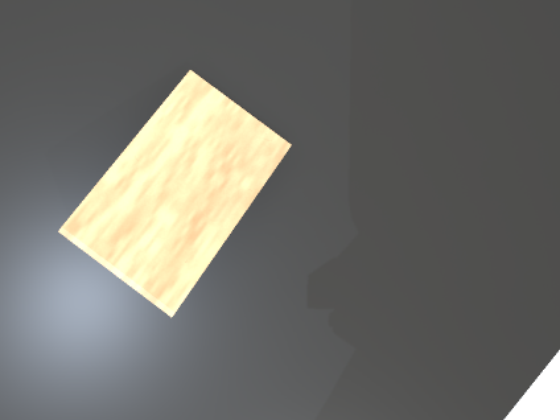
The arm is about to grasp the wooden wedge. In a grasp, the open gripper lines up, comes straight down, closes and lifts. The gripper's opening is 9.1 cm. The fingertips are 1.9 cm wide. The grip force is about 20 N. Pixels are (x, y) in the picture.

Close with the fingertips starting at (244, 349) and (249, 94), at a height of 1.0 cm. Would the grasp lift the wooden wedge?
No
